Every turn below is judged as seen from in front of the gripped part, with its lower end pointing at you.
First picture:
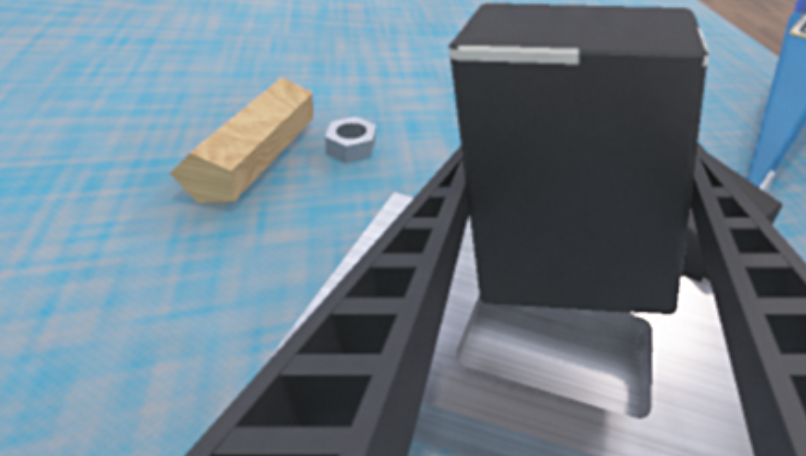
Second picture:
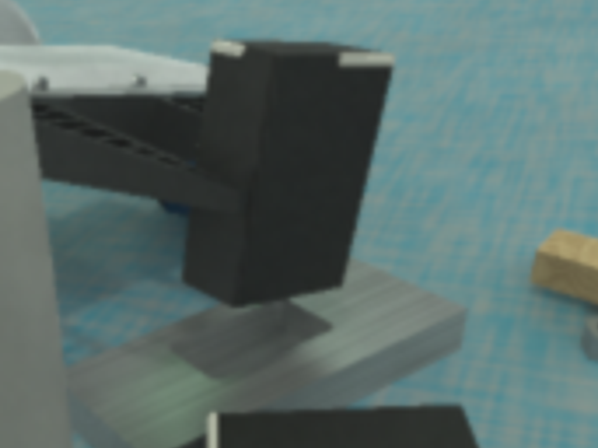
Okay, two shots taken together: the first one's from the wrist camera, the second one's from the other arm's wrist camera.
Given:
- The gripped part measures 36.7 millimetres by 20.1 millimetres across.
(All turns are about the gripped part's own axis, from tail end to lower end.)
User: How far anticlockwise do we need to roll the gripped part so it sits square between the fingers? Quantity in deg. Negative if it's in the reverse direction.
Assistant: -4
